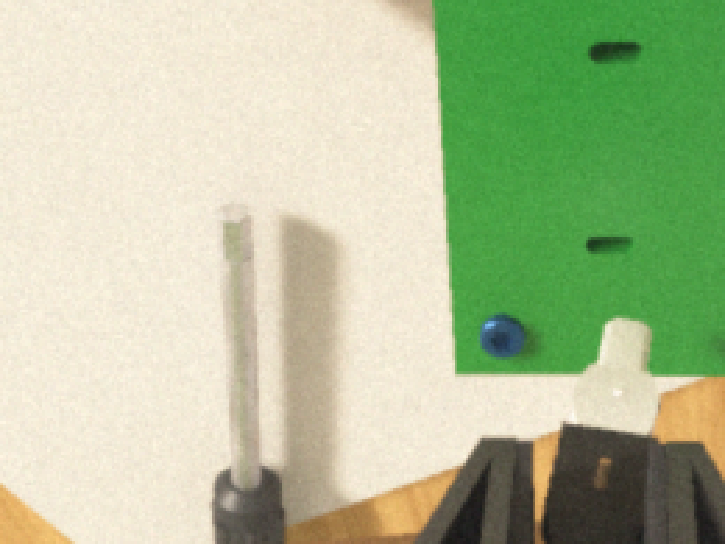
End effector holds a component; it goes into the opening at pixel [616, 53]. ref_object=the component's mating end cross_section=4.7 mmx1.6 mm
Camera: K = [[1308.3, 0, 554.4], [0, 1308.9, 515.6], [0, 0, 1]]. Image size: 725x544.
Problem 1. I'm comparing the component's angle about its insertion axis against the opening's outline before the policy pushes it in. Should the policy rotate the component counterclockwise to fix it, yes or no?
Yes.
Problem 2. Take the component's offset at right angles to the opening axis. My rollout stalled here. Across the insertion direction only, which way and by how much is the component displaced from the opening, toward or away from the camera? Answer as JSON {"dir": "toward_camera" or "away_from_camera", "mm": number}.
{"dir": "away_from_camera", "mm": 25.0}
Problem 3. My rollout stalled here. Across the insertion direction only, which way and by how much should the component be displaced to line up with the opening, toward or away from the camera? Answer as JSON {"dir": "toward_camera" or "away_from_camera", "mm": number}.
{"dir": "toward_camera", "mm": 25.0}
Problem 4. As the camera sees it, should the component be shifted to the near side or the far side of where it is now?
the near side
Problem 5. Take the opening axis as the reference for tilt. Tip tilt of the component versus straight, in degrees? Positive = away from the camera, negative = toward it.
+5°
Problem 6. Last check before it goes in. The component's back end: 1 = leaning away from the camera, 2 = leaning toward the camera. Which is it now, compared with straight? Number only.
2
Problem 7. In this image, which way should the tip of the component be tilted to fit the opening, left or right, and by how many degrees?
Left, 7 degrees
